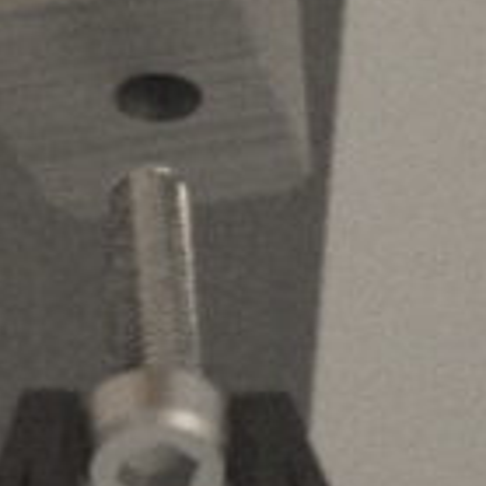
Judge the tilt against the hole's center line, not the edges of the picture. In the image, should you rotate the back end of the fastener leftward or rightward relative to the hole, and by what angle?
Leftward, 2°
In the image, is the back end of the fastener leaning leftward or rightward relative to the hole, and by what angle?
Rightward, 2°
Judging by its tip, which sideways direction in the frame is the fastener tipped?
Left
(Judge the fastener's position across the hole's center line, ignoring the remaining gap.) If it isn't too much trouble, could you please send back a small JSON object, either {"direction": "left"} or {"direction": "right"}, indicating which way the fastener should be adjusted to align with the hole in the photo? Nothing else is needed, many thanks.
{"direction": "right"}
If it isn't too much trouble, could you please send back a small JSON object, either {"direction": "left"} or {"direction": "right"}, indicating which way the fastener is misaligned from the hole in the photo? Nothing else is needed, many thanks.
{"direction": "left"}
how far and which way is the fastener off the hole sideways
1 mm left
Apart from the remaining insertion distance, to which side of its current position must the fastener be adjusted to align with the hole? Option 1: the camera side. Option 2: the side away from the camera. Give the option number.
1
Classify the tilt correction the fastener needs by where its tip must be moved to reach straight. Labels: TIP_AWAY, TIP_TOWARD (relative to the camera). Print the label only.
TIP_TOWARD
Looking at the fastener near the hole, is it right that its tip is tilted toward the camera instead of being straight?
No
